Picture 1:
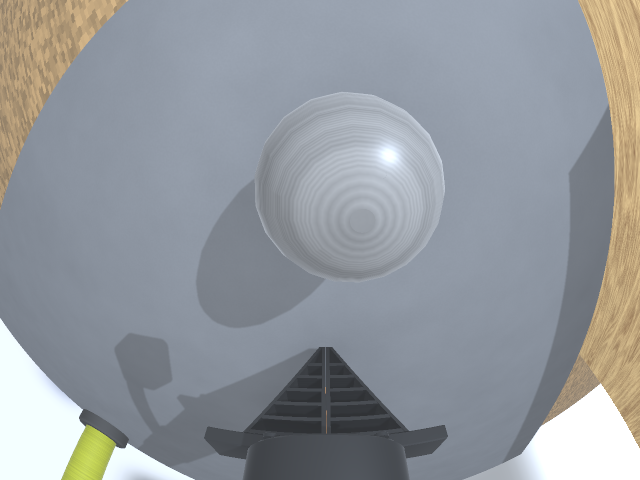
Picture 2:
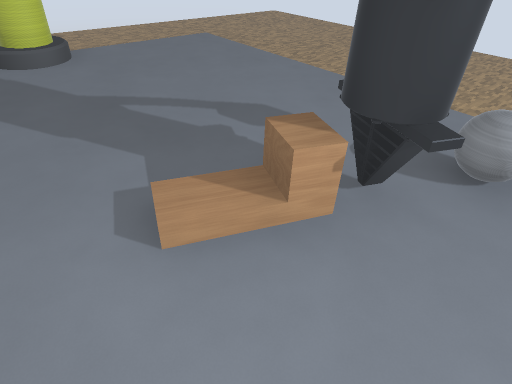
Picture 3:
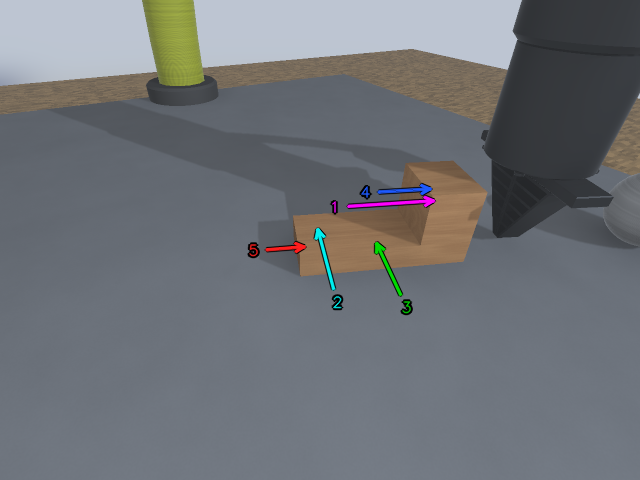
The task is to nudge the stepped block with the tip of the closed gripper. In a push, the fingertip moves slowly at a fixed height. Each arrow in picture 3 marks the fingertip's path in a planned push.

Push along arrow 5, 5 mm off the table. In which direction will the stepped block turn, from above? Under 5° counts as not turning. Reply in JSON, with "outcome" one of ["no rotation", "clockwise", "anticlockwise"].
{"outcome": "no rotation"}
